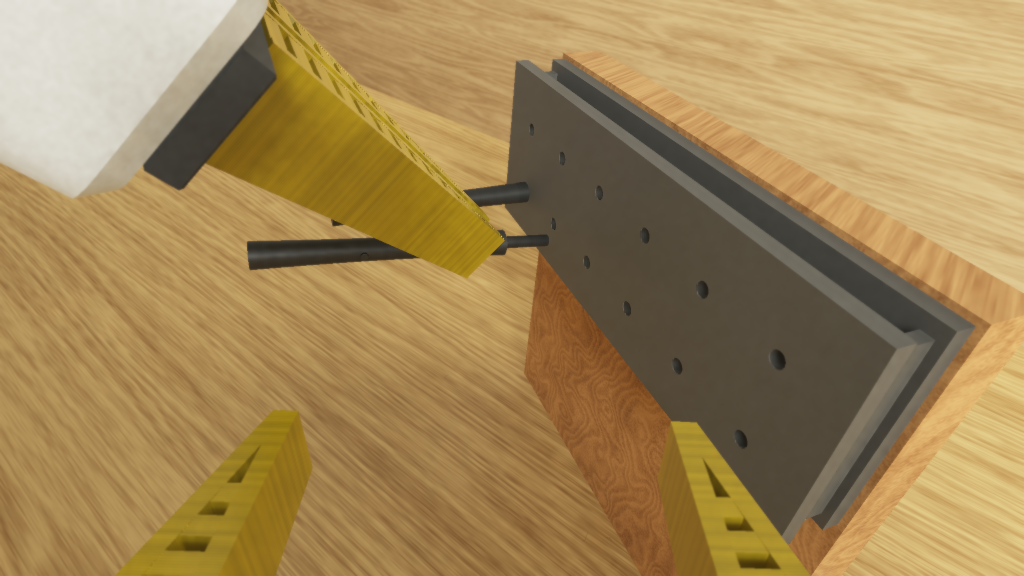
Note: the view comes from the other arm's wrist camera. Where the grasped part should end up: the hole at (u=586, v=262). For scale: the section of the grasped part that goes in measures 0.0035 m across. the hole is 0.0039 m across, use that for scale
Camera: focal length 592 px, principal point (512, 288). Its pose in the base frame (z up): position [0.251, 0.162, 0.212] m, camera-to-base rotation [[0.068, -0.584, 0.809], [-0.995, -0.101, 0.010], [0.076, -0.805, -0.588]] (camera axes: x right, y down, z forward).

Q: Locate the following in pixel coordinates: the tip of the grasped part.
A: (546, 240)

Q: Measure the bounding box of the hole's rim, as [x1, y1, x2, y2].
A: [583, 255, 589, 268]

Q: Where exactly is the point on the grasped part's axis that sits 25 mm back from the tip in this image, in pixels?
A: (466, 244)

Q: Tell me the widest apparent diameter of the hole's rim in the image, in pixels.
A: 13 px

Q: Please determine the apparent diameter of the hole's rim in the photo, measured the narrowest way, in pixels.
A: 6 px

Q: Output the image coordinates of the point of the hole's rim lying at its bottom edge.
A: (587, 268)

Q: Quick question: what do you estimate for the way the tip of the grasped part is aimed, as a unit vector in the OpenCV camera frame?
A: [0.94, -0.07, 0.33]

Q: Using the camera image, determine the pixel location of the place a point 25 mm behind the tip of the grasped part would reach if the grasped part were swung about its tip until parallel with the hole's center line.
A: (467, 252)

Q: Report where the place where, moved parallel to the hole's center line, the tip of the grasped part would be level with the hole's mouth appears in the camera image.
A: (578, 235)

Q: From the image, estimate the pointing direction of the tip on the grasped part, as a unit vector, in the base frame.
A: [0.38, -0.92, -0.07]

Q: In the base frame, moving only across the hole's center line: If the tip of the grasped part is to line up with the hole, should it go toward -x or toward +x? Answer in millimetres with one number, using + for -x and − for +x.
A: 6

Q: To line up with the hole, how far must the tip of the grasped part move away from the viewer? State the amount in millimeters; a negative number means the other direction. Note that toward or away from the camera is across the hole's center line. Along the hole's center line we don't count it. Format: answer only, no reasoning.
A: -2

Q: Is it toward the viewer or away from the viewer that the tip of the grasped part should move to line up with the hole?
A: toward

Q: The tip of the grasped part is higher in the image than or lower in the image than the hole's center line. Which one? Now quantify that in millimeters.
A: higher, 8 mm

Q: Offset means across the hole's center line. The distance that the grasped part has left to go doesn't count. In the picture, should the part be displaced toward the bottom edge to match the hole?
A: Yes

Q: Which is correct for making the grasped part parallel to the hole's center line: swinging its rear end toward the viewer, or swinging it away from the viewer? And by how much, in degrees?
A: toward, 1°

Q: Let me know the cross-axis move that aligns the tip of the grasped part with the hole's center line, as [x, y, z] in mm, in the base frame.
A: [-6.2, -3.0, -5.5]

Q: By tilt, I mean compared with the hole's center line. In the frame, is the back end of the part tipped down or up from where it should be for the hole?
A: up

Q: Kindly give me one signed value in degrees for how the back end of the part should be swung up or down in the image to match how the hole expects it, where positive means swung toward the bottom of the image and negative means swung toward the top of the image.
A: +5°

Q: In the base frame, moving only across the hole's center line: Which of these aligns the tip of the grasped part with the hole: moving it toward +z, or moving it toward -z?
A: -z

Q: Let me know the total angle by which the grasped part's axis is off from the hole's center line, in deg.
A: 5°
